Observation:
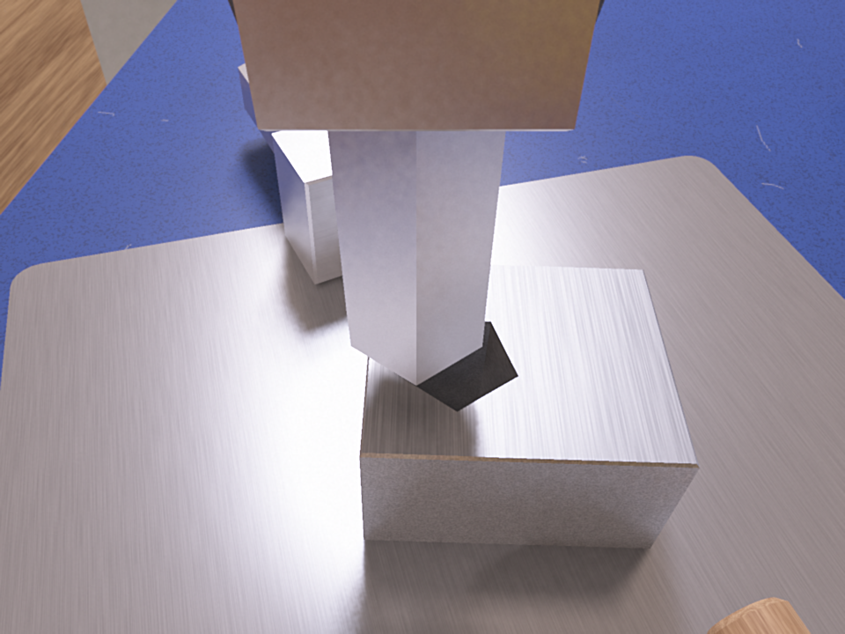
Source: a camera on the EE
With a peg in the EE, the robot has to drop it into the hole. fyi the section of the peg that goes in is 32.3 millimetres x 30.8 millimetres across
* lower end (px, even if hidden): (416, 332)
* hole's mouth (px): (455, 358)
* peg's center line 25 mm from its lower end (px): (416, 261)
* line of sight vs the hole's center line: 40°
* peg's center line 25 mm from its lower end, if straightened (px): (419, 259)
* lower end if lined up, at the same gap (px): (459, 325)
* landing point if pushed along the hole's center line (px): (414, 365)
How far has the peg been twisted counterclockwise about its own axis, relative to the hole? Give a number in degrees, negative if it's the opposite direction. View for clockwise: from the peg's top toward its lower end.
1
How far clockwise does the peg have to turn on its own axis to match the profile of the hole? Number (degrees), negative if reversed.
1
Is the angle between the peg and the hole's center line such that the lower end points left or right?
right
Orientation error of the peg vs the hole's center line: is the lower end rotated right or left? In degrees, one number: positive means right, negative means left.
2
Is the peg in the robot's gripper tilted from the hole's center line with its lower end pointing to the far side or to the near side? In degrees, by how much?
2° to the far side
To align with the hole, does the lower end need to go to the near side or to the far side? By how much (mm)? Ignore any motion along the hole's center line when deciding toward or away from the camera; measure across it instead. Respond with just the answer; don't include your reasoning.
3.5 mm to the far side
